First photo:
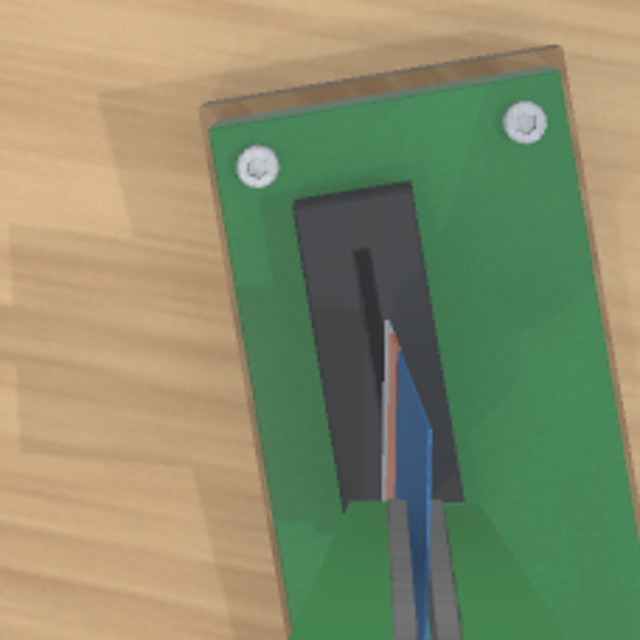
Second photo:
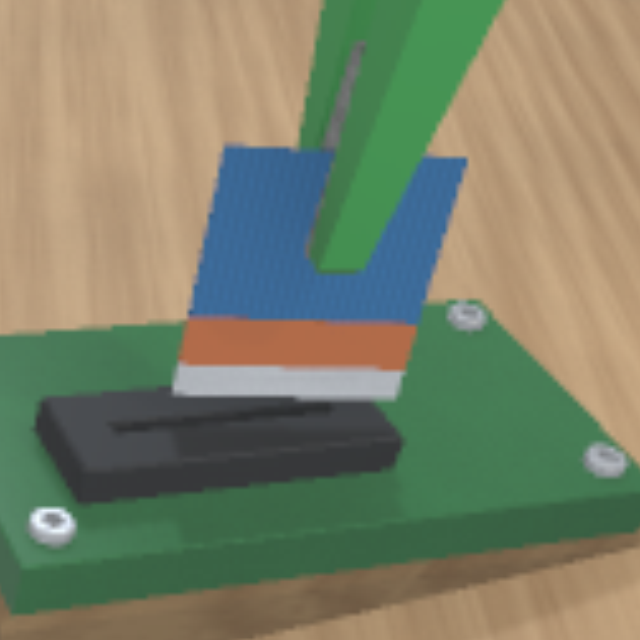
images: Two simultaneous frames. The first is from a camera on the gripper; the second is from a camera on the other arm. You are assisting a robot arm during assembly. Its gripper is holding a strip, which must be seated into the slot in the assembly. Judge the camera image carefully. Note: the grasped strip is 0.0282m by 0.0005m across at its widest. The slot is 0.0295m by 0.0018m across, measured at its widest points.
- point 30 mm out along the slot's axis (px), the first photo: (386, 496)
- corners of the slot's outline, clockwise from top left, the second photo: (110, 422), (328, 401), (335, 410), (116, 432)
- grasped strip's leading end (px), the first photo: (384, 441)
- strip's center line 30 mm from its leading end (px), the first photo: (427, 588)
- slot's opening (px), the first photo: (381, 372)
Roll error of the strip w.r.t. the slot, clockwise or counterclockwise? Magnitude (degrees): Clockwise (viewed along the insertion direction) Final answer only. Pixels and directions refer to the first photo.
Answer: clockwise, 11 degrees
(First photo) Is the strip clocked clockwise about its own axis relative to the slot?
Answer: yes
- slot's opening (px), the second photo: (225, 416)
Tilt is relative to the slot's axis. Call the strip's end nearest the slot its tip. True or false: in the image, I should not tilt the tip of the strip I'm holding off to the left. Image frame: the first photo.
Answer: True
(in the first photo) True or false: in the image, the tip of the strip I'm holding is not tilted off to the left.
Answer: False
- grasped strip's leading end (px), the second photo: (284, 396)
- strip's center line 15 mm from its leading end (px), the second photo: (314, 280)
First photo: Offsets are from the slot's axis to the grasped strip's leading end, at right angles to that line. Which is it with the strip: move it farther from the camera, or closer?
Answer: Move it closer to the camera, 7 mm.
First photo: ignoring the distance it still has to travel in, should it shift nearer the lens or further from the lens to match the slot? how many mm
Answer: nearer the lens, 7 mm
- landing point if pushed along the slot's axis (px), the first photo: (384, 430)
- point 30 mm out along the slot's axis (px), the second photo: (292, 188)
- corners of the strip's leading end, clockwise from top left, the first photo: (384, 326), (389, 326), (384, 556), (380, 556)
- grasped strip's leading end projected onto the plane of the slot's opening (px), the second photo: (278, 415)
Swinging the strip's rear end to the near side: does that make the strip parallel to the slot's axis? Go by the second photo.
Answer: yes
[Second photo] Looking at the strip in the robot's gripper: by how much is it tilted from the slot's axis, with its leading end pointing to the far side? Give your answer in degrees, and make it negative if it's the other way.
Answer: -5
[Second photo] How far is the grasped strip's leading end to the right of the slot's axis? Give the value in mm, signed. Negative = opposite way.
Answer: 6
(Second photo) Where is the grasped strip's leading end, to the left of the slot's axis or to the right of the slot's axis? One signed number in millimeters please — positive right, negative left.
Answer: 6
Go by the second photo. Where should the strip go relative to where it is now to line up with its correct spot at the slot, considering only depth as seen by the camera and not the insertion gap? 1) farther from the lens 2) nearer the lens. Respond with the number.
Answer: 2
